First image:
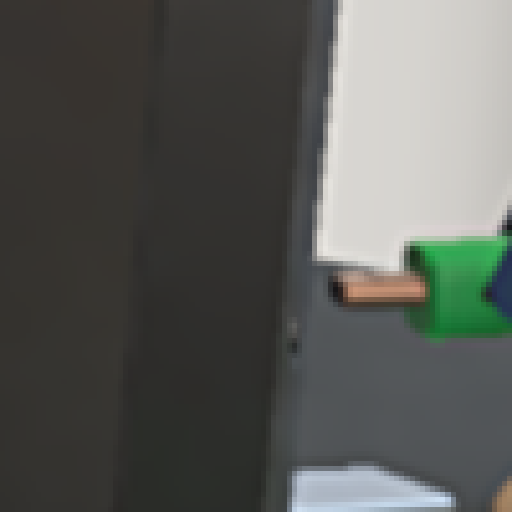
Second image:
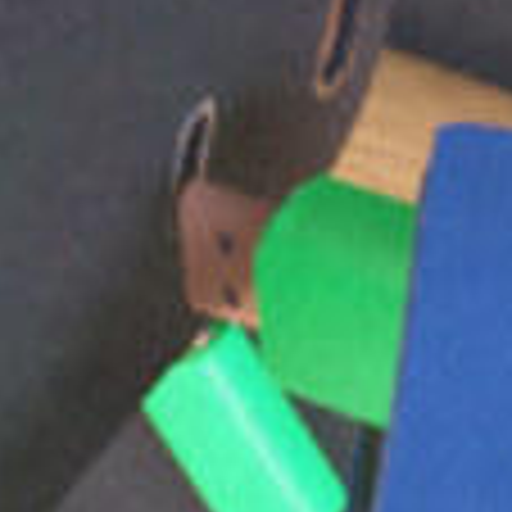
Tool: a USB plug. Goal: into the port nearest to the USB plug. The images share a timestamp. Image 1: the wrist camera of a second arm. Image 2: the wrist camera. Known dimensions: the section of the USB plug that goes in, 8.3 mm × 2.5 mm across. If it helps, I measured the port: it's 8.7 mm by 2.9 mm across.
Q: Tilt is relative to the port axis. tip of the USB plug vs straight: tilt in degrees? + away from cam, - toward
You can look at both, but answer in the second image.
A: +15°
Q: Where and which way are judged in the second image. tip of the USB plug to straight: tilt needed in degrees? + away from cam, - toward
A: -15°
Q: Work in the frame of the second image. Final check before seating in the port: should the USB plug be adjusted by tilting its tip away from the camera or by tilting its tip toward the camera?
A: It should be adjusted by tilting its tip 15° toward the camera.
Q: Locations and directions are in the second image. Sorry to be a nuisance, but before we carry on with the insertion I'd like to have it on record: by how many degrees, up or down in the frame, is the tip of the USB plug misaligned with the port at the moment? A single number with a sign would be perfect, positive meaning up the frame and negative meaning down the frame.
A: -5°
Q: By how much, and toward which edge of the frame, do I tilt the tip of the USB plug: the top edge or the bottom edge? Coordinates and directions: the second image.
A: 5° toward the top edge
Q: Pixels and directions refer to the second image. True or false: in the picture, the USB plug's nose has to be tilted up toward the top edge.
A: True
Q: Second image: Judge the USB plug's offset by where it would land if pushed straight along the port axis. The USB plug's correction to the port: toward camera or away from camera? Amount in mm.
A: Away from camera, 4 mm.
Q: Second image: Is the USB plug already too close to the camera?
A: Yes
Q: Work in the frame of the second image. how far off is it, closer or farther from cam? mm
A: closer, 4 mm
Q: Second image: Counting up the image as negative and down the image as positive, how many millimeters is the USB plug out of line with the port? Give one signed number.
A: +3 mm
